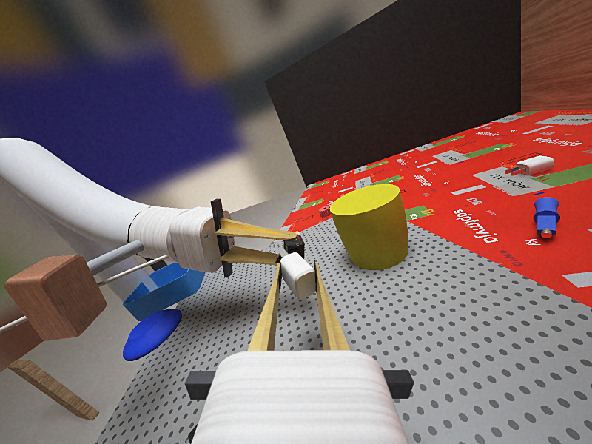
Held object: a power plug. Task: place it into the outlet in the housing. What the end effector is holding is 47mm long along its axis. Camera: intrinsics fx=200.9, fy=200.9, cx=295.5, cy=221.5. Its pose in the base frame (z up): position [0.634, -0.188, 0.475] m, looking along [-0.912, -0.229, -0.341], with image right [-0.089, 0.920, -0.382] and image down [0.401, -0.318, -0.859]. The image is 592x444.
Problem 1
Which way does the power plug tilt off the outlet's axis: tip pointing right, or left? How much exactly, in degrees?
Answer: left, 17°
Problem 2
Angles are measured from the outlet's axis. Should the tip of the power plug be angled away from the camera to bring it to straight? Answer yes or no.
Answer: yes
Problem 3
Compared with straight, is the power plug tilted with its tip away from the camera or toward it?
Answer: It's tilted with its tip toward the camera.
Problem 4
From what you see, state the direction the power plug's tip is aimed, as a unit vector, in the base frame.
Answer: [-0.83, -0.51, 0.21]
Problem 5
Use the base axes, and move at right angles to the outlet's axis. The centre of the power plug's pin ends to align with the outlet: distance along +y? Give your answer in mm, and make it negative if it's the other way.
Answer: 10.0
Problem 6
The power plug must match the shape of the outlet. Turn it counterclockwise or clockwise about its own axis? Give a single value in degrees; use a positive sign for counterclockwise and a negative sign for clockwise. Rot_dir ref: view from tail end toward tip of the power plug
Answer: -6
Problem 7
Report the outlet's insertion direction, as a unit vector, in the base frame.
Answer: [-0.96, -0.26, 0.10]
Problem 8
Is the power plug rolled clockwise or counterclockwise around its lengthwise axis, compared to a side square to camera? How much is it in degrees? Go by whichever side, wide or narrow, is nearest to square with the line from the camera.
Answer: clockwise, 25°
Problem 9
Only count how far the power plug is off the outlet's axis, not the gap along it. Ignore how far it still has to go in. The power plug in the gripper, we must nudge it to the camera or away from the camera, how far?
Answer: Away from the camera, 7.6 mm.
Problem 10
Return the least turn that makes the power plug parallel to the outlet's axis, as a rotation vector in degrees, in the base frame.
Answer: [0, -7, -16]
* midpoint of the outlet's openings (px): (294, 254)
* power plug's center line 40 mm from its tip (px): (302, 280)
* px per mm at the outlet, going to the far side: 0.8
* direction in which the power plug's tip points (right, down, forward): [-0.48, -0.35, 0.80]
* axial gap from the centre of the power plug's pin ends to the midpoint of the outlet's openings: 7.3 mm
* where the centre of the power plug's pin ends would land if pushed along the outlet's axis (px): (280, 252)
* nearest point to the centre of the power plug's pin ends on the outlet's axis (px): (295, 258)
